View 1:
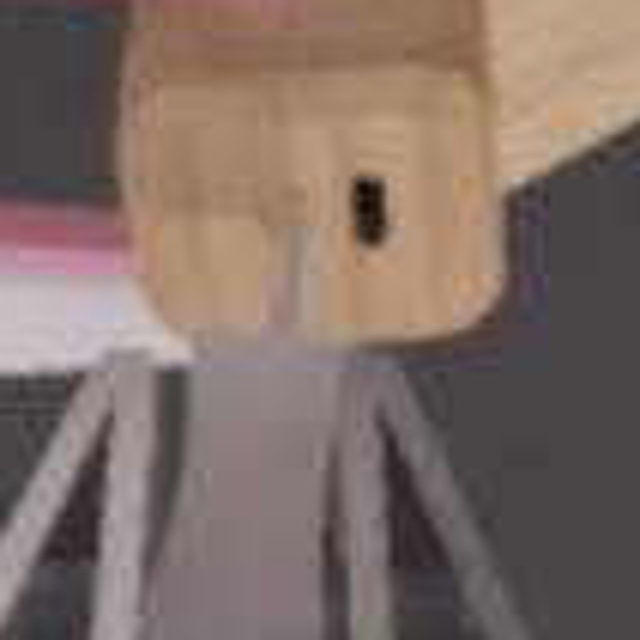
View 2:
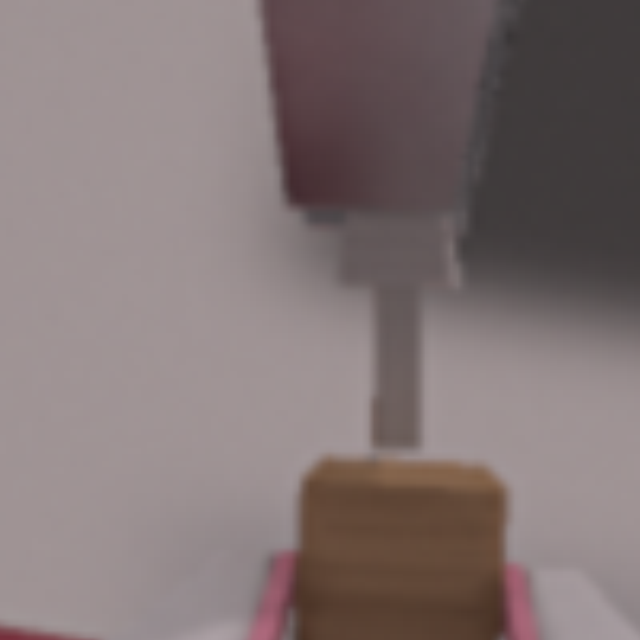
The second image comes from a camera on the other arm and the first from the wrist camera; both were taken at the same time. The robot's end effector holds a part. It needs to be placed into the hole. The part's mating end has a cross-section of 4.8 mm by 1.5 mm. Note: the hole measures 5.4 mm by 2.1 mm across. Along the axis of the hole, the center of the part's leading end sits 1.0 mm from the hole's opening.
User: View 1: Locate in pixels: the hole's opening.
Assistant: (369, 211)
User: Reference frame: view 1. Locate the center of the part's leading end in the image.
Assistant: (299, 237)
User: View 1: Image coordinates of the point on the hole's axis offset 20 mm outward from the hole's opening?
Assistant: (372, 453)
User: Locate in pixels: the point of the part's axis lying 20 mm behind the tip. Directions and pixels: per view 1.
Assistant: (264, 470)
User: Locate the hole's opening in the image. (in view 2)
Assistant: (389, 460)
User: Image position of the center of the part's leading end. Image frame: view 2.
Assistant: (397, 450)
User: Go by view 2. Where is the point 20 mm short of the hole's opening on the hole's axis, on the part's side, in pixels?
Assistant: (399, 259)
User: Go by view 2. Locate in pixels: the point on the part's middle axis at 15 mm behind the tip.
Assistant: (398, 295)
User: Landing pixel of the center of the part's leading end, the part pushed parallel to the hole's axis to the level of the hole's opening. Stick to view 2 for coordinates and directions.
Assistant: (396, 461)
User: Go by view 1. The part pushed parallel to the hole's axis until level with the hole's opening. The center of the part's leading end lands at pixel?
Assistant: (299, 225)
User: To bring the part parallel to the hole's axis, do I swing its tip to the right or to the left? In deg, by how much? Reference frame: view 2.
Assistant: 2° left
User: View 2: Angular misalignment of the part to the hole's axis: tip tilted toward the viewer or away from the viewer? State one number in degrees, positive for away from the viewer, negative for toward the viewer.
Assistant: 4
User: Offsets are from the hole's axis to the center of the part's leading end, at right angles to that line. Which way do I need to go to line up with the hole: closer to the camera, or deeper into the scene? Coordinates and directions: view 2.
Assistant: Deeper into the scene.
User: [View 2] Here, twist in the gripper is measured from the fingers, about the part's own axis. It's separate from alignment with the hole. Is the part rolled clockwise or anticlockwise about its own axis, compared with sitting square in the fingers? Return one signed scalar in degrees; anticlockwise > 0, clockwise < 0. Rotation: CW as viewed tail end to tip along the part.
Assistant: 0
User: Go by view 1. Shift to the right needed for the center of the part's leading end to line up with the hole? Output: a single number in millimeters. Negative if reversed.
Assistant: 4.0
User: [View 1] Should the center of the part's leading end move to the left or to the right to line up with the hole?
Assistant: right
